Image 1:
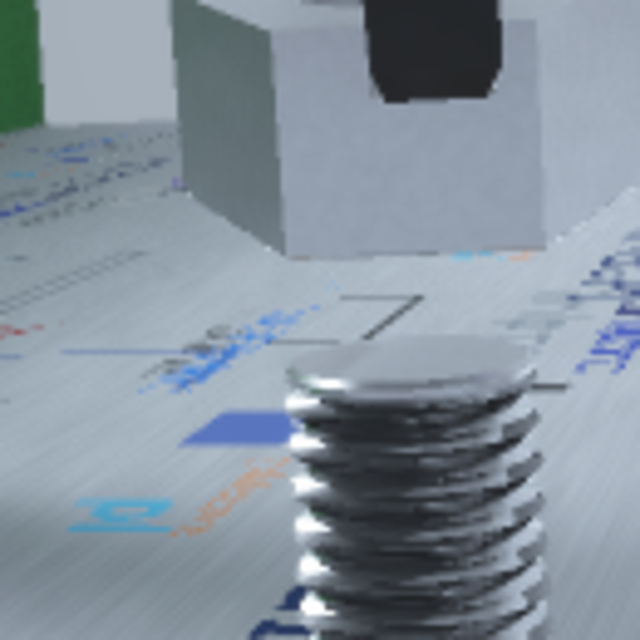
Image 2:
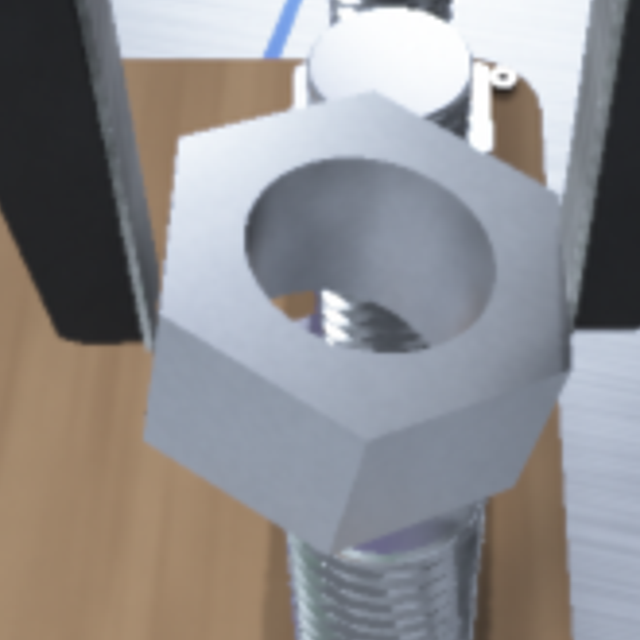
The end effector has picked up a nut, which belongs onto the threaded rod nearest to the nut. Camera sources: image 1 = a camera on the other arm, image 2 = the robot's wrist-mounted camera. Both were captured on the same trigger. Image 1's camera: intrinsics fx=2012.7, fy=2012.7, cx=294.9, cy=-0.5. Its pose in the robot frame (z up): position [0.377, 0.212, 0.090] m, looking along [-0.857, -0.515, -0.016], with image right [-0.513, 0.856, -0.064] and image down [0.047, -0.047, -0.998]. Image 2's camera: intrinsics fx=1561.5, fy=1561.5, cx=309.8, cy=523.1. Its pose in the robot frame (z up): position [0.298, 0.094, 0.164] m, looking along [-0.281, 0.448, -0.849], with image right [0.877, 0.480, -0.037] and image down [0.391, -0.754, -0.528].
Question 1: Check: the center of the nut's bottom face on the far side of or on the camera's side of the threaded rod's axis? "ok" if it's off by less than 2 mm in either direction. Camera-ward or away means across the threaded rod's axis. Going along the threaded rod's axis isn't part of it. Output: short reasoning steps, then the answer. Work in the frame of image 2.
Image 2: bottom at [333, 380], threaded rod at [384, 471]
Image 1: bottom at [416, 187], threaded rod at [409, 357]
Let g be the gap along the axis, d the offset away from image 2's camera, and s the offset to the right in image 2
s ≈ -3.6 mm
In image 2 it looks 6.4 mm out along the axis: 0.56 g + 0.83 d + 0.02 s = 6.4
In image 1 it looks 10.5 mm out along the axis: 0.98 g - 0.19 s = 10.5
Solving: g = 10.0 mm, d = 1.0 mm
So: ok

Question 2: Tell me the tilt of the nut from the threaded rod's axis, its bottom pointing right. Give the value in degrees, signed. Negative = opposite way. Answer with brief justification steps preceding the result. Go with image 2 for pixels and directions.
Bottom at [333, 380]
10 mm back along its center line: [360, 288]
If it were straight, that would be at [329, 287]
The difference has a component of 30.7 px right
At about 15.32 px/mm, that's 30.7 / 15.32 = 2.0 mm
Its upper end leans asin(2.0 / 10) = 12° that way, so its bottom points left
So: -12

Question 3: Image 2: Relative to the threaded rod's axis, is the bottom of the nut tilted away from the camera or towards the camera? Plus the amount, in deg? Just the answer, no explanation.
0 degrees

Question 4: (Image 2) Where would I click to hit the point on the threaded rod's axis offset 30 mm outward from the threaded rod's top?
[385, 190]

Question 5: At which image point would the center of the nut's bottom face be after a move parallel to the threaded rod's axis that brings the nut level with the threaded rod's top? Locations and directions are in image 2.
[336, 459]

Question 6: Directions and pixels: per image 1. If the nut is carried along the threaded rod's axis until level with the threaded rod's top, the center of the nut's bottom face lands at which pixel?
[426, 344]
